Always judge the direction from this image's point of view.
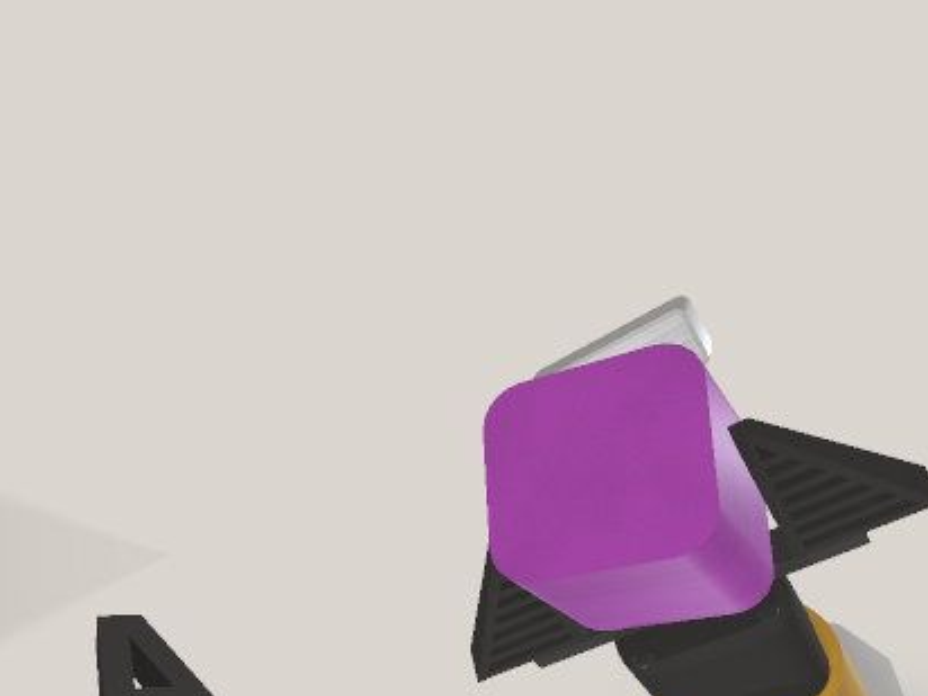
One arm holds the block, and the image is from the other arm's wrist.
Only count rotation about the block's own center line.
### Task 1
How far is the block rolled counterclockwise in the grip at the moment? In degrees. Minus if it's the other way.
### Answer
-15
